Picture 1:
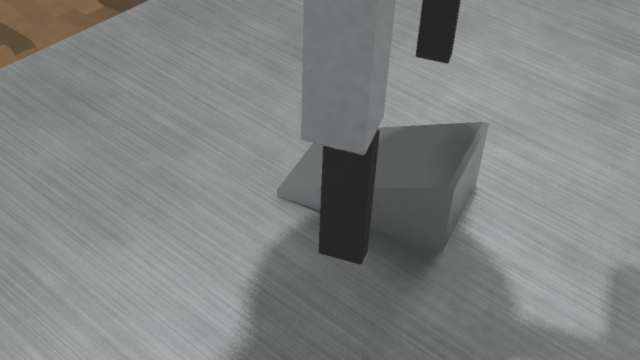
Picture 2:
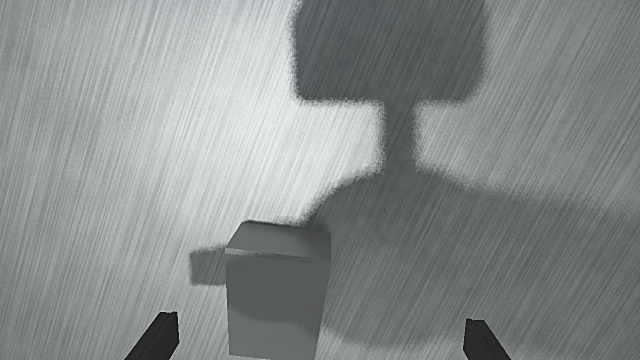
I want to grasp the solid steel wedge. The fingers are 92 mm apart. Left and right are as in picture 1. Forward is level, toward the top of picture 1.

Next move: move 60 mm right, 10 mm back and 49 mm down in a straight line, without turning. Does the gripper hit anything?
Yes.
